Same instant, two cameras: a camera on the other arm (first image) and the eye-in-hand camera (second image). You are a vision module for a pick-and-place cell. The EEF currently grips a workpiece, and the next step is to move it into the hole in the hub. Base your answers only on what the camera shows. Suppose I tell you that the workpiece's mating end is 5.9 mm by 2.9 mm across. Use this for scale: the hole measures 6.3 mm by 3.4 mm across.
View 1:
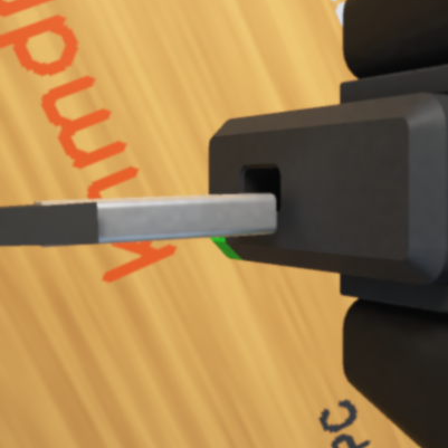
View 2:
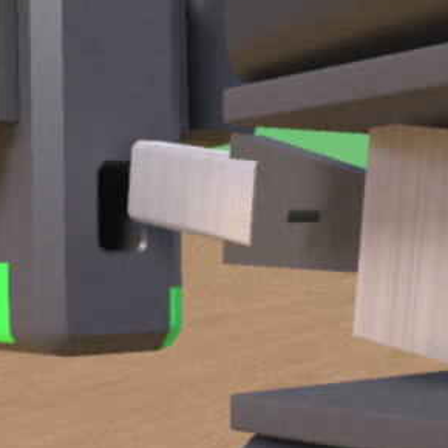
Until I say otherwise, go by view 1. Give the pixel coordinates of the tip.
(263, 213)
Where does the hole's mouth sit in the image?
(259, 190)
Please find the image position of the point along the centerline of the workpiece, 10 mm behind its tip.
(121, 219)
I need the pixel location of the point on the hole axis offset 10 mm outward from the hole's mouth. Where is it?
(126, 190)
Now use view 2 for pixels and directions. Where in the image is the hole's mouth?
(122, 207)
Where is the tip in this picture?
(146, 180)
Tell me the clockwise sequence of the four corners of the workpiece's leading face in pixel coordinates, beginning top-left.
(131, 139), (166, 141), (161, 220), (126, 220)
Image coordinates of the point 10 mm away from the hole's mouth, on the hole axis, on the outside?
(195, 201)
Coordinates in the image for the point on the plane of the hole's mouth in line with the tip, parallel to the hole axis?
(142, 181)
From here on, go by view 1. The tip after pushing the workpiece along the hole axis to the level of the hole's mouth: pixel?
(271, 212)
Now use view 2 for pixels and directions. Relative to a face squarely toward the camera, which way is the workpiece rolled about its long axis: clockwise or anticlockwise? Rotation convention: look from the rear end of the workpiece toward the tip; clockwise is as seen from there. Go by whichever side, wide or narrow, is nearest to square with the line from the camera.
Anticlockwise
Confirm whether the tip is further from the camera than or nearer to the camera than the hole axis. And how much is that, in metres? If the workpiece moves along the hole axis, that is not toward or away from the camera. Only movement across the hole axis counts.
0.0019 m further
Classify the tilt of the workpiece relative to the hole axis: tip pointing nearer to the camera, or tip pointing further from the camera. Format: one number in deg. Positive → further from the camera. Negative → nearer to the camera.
-1
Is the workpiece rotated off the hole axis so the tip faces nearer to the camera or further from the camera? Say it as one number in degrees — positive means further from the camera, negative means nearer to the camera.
-1
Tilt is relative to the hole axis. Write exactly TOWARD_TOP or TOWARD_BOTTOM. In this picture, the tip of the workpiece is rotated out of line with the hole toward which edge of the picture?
TOWARD_TOP
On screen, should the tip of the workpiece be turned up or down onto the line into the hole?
down
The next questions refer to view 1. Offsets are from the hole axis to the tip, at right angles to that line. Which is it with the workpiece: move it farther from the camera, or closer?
Move it farther from the camera, 2.0 mm.
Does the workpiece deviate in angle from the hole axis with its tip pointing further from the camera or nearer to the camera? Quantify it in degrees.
9° nearer
